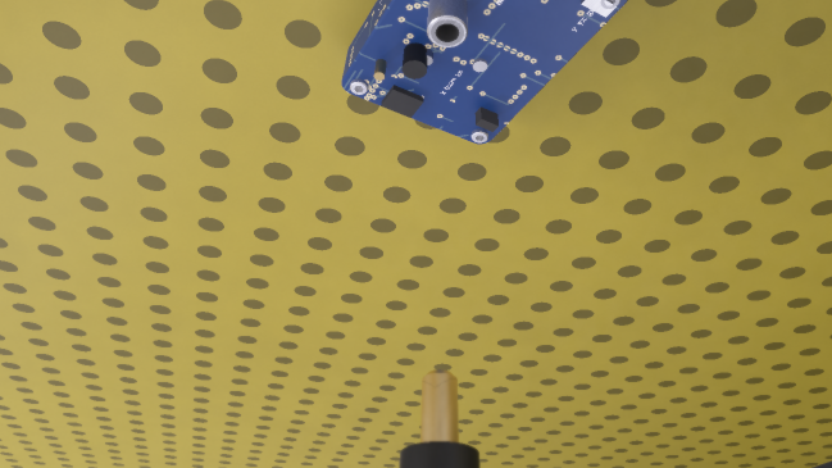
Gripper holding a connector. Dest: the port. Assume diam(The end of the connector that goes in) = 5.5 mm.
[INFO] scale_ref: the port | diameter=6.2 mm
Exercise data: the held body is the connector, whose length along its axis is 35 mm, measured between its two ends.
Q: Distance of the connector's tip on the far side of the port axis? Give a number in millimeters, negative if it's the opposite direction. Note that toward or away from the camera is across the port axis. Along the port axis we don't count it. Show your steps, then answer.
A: Tip at [439, 374], port at [447, 32]
Gap along the axis ≈ 85.3 mm
Pushed straight in, it lands at [446, 30]
Its miss has a component of 2.2 px closer to the camera
Scale that way ≈ 3.05 px/mm
Offset = 2.2 / 3.05 = 0.7 mm
Final answer: -0.7

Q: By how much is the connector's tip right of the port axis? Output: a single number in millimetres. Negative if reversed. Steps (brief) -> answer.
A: Tip at [439, 374], port at [447, 32]
Gap along the axis ≈ 85.3 mm
Pushed straight in, it lands at [446, 30]
Its miss has a component of 0.5 px left
Scale that way ≈ 3.87 px/mm
Offset = 0.5 / 3.87 = 0.1 mm
Final answer: -0.1
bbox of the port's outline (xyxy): [435, 23, 459, 42]
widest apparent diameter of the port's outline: 24 px
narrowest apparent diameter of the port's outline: 19 px
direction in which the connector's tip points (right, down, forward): [0.00, -0.68, 0.73]
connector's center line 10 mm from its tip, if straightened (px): [438, 447]
